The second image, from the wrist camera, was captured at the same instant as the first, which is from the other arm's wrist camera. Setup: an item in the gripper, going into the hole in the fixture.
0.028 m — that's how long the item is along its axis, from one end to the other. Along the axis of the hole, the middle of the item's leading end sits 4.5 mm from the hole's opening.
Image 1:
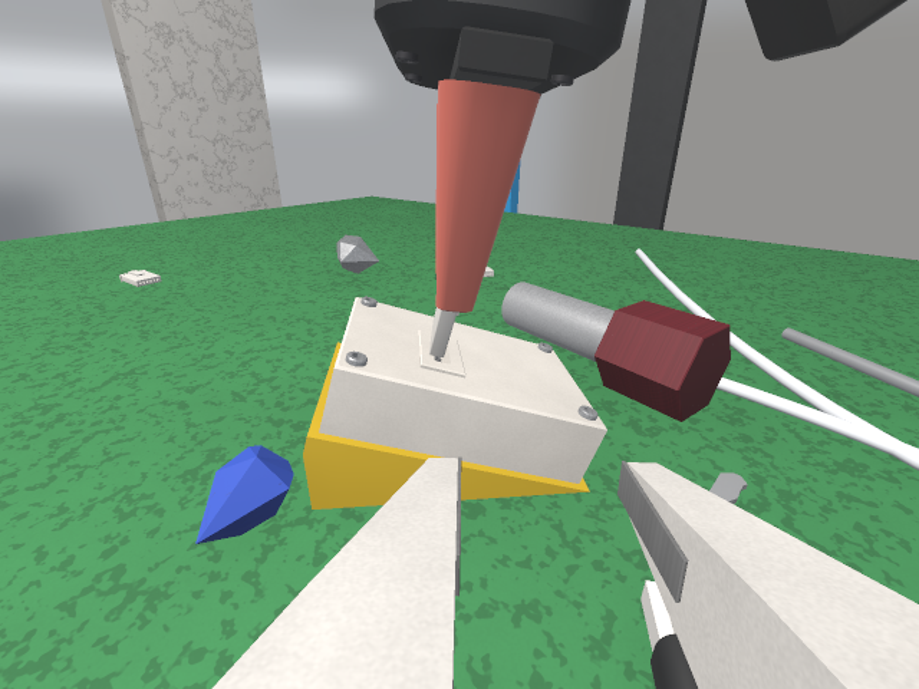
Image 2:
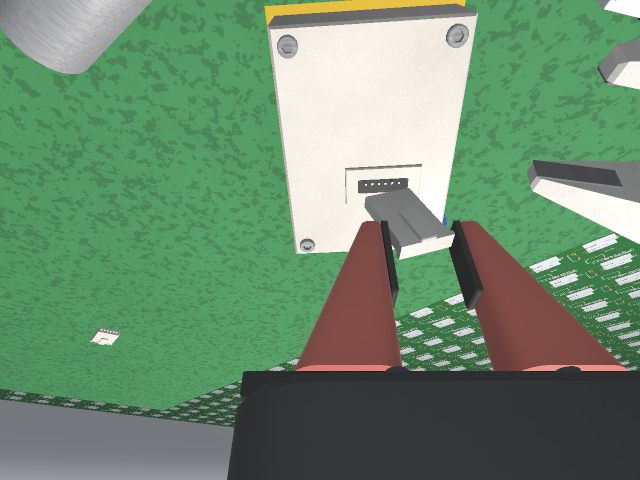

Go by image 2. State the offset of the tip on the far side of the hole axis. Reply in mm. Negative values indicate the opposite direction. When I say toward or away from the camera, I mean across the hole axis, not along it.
2.5

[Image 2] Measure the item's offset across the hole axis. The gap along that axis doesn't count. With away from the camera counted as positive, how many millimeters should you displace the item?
-2.5 mm

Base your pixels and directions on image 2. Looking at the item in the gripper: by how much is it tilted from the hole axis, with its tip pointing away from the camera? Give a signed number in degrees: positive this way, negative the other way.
-11

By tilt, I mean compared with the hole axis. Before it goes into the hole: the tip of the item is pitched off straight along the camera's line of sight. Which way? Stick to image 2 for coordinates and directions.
Toward the lens

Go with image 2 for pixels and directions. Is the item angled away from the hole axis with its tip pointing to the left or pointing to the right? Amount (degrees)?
17° left

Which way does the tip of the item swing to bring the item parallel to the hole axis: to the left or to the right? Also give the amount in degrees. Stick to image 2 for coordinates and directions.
17° right

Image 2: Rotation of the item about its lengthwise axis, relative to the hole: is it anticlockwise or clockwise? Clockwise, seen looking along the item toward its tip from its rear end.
Clockwise
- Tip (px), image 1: (438, 338)
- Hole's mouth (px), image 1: (441, 350)
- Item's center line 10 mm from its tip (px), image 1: (444, 315)
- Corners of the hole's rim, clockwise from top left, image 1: (431, 337), (446, 341), (451, 364), (434, 360)
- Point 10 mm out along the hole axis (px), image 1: (449, 324)
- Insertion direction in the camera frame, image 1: [-0.30, 0.88, 0.38]
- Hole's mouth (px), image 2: (382, 185)
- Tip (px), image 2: (386, 197)
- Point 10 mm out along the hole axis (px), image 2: (386, 199)
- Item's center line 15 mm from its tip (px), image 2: (406, 221)
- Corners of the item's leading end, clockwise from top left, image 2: (365, 196), (409, 187), (407, 198), (363, 207)
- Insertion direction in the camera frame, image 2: [0.00, -0.61, 0.79]
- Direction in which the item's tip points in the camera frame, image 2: [-0.34, -0.64, 0.69]
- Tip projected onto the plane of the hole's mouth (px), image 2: (385, 191)
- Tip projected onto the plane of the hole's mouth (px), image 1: (434, 349)

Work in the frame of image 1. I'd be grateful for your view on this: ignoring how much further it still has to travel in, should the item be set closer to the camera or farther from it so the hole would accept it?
farther

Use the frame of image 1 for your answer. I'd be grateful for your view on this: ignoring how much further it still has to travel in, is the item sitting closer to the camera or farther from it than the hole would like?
closer
